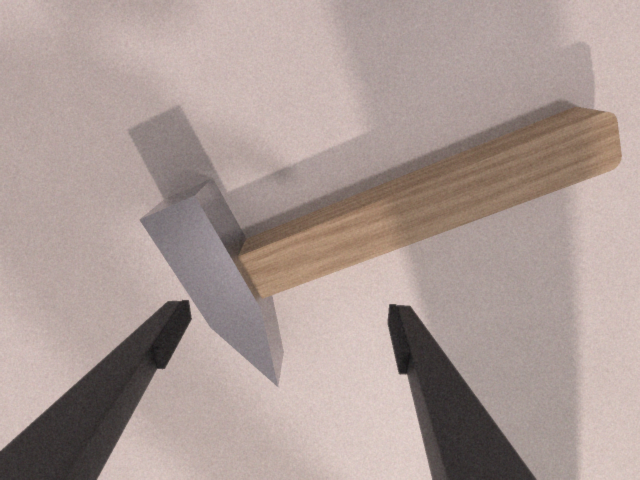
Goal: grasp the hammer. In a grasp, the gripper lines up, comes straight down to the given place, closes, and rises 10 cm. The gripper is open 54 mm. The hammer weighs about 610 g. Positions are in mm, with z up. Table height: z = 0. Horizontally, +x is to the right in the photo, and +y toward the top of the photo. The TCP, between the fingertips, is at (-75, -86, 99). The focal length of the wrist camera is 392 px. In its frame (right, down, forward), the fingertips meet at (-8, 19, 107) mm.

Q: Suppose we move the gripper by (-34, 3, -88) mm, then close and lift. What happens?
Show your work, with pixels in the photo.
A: Open fingertips: (179, 199) and (292, 200)
Their height above the table: 11 mm
Way in: a finger hits the hammer at (163, 217).
Answer: A finger hits the hammer on the way in.
